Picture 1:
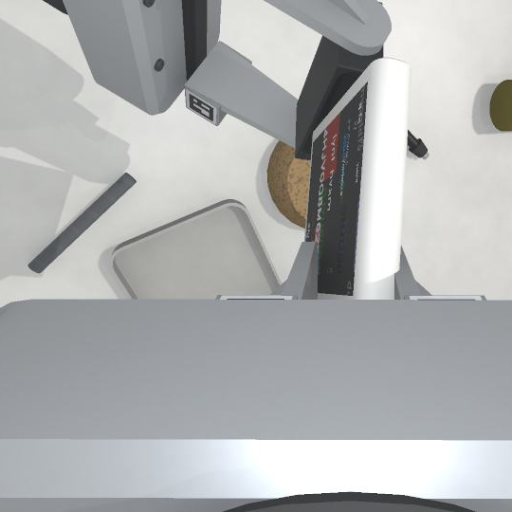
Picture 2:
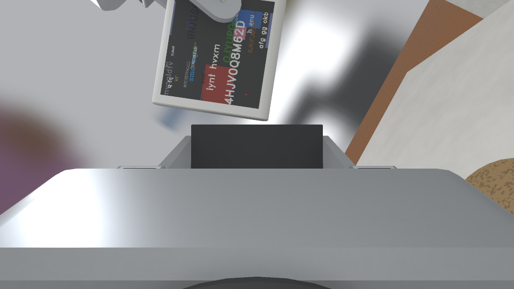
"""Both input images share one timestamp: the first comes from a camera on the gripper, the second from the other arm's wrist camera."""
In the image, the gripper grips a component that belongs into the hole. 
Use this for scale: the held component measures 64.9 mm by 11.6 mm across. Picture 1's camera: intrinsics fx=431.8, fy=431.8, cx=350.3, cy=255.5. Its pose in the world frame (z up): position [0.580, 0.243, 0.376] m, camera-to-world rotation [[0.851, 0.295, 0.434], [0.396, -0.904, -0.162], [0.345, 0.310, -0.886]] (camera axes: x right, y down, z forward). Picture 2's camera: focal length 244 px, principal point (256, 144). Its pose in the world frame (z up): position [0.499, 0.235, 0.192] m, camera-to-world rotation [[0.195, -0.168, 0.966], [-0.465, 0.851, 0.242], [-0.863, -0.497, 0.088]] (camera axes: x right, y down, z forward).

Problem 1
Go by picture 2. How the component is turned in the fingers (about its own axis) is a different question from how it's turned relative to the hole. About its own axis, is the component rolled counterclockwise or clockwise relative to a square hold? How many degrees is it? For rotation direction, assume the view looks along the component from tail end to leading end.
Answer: Clockwise, 21°

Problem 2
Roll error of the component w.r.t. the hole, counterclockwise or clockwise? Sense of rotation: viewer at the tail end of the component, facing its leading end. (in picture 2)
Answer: Clockwise

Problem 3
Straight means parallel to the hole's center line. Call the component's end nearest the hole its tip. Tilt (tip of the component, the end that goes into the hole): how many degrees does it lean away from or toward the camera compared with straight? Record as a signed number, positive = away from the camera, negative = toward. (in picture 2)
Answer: 2°

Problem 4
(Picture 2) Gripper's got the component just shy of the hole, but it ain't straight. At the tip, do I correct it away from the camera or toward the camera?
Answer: Toward

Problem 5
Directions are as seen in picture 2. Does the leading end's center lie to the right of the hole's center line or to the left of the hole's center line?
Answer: Left

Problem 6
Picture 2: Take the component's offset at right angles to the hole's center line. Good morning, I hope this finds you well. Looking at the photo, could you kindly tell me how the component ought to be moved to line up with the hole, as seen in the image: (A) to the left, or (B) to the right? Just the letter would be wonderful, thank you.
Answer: B

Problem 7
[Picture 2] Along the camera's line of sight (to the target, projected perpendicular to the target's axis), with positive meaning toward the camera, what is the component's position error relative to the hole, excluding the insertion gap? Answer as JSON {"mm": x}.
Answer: {"mm": -2.6}

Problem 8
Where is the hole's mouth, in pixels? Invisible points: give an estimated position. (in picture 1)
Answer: (331, 124)

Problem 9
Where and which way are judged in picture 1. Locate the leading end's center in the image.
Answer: (353, 106)

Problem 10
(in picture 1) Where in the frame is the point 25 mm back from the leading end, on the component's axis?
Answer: (348, 180)

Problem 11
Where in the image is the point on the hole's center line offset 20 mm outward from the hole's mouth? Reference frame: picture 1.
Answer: (330, 172)

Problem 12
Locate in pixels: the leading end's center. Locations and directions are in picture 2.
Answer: (210, 112)

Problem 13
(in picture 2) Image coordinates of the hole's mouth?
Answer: (256, 125)

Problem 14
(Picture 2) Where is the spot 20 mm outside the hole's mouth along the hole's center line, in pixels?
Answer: (256, 89)

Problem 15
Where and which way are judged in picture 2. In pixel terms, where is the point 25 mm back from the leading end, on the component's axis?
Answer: (216, 67)

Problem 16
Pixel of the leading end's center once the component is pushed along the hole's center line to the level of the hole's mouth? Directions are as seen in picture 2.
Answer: (210, 125)

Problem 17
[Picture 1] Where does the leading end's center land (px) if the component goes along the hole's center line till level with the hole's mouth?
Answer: (353, 86)
